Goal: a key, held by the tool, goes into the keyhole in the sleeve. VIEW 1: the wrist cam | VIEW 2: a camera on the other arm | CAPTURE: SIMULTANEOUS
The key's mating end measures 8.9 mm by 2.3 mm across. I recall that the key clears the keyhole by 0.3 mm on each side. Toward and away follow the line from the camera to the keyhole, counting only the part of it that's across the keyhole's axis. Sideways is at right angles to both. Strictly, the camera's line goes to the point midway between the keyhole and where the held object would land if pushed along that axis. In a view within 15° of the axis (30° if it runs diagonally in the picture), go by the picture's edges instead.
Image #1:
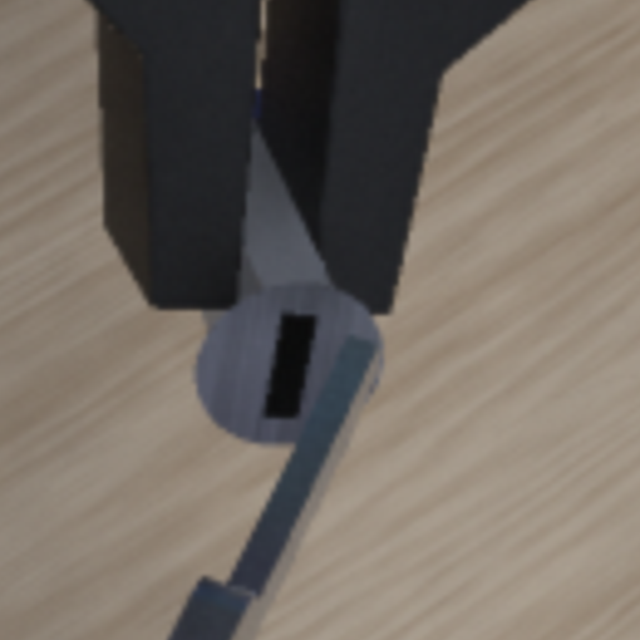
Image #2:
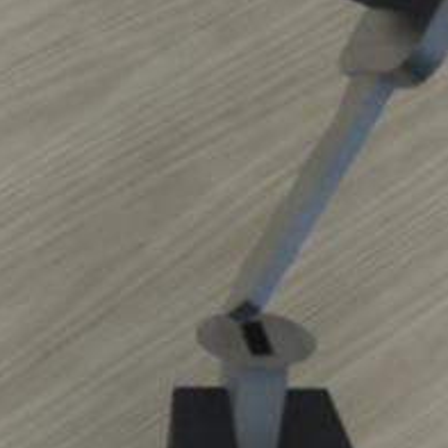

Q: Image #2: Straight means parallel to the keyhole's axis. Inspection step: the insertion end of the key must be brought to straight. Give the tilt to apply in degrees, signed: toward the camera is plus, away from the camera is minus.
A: -19°
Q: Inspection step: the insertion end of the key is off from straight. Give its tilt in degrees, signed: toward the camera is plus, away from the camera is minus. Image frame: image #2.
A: 19°
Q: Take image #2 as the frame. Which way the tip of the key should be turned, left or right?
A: It should be turned to the right.
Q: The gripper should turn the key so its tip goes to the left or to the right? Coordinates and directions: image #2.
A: So the tip goes to the right.
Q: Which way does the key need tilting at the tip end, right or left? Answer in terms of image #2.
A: Right
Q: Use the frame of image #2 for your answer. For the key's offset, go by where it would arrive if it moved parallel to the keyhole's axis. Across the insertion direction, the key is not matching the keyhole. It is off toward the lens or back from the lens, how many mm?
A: Toward the lens, 5 mm.
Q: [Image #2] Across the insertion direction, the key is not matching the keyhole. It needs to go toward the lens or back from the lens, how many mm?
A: Back from the lens, 5 mm.
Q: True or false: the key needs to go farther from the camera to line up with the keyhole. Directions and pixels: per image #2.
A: True
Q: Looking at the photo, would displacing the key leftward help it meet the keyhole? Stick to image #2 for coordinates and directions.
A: No
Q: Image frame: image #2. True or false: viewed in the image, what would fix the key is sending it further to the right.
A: True
